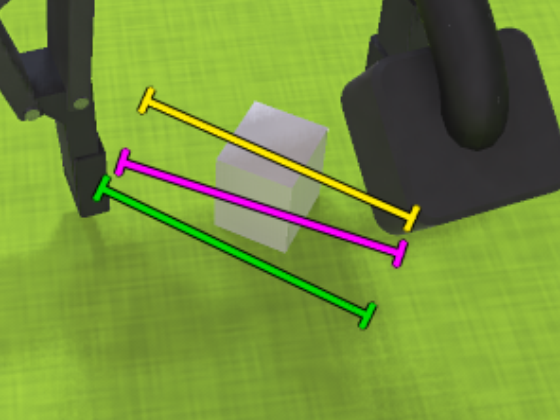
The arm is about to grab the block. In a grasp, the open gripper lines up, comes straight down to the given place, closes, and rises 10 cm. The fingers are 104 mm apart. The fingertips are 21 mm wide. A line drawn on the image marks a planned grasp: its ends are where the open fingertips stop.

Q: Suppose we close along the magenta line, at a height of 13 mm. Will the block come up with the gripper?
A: Yes.
